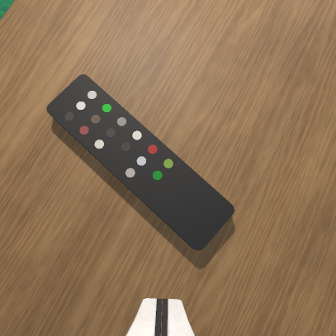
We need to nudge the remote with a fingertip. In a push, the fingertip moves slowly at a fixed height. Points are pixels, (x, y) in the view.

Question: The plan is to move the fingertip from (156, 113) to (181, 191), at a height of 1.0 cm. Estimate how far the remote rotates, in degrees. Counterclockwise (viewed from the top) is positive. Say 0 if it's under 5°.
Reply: -15
